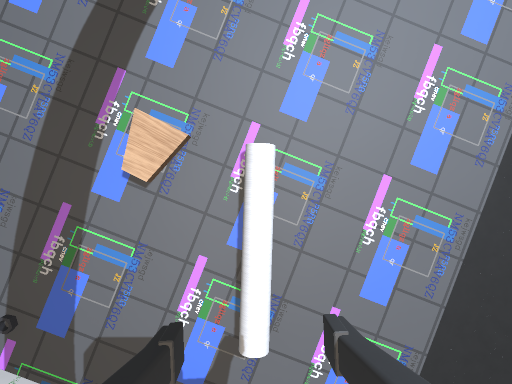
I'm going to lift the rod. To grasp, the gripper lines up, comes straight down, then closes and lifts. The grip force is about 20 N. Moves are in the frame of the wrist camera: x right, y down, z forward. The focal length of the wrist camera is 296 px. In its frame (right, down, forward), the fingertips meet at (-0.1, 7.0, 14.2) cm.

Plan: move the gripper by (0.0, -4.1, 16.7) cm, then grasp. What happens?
It's held firmly, and lifts cleanly.
